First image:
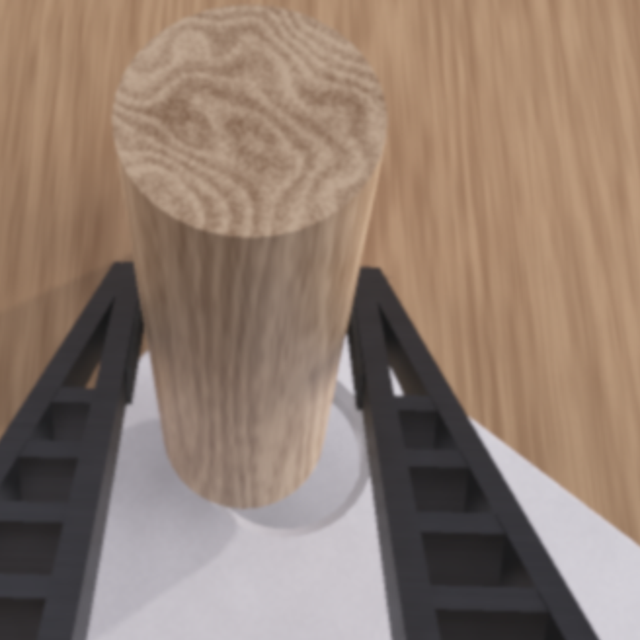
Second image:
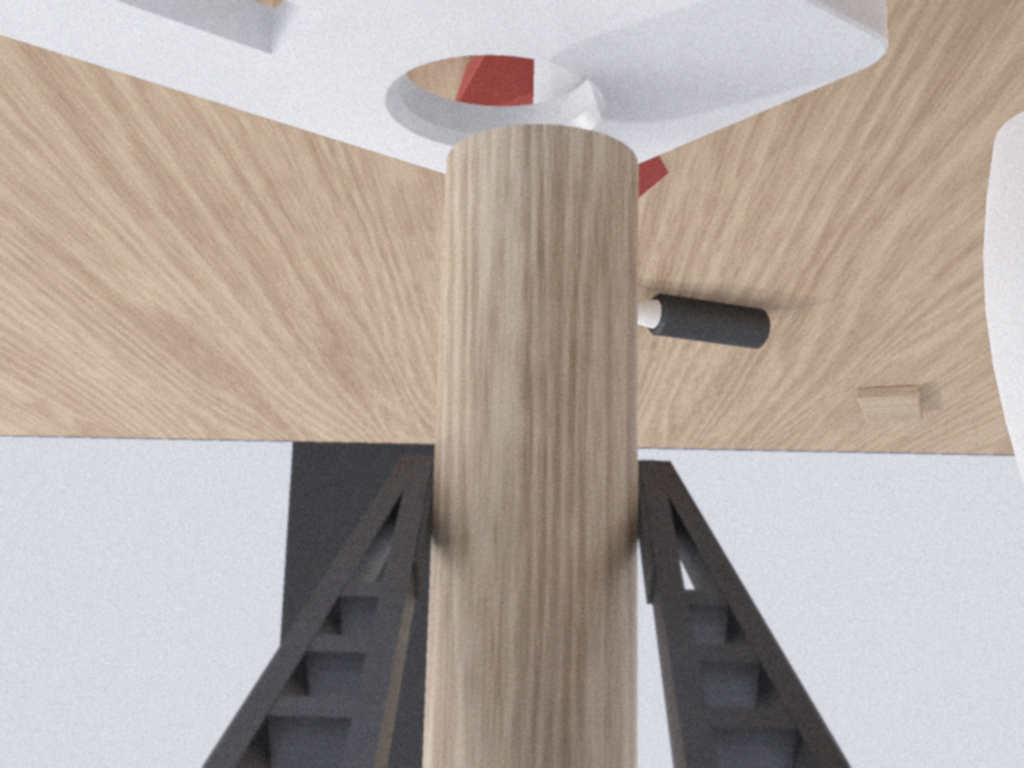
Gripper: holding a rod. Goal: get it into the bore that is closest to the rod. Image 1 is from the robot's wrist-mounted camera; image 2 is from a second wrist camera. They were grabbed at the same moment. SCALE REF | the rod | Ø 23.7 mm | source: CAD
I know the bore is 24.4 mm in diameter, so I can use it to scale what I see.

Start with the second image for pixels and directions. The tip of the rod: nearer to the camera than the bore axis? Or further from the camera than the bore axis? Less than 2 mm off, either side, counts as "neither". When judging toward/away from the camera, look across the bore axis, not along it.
neither
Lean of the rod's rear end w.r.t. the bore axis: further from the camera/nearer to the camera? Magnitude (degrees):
Nearer, 1°
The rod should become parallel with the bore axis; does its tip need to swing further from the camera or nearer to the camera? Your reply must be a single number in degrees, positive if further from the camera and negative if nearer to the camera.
-1
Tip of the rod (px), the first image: (243, 428)
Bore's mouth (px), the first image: (282, 445)
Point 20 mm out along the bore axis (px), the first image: (287, 400)
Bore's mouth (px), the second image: (495, 107)
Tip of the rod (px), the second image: (542, 165)
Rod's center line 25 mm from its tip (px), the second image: (538, 361)
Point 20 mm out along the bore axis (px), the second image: (490, 260)
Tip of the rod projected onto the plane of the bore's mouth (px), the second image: (543, 108)
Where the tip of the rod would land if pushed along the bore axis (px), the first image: (243, 444)
